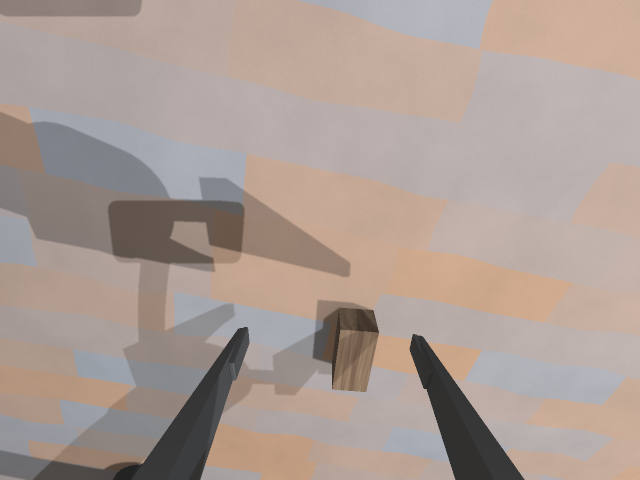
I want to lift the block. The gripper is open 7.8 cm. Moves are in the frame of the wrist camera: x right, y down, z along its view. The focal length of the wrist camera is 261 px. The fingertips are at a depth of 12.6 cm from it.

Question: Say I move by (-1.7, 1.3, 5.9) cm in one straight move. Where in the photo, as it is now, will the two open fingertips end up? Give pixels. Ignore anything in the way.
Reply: (248, 322) and (358, 327)

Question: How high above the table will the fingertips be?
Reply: -0.4 cm

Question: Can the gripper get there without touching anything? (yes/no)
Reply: no
